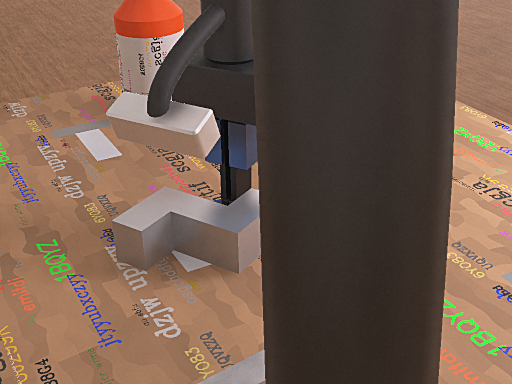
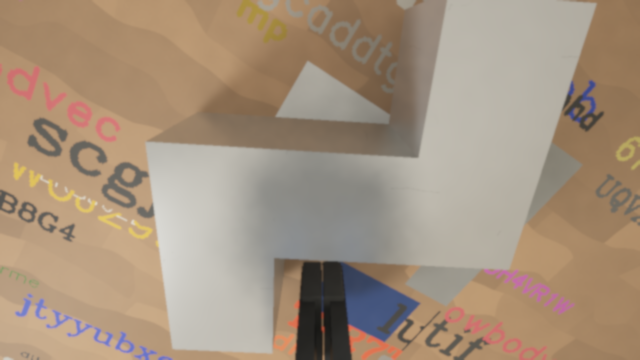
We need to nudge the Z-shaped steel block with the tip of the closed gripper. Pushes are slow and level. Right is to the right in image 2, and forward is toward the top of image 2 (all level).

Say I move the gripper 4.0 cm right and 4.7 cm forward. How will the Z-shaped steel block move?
It slides, and turns counterclockwise by about 25° (seen from above).

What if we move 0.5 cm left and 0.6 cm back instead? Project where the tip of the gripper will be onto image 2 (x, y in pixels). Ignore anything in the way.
(308, 306)
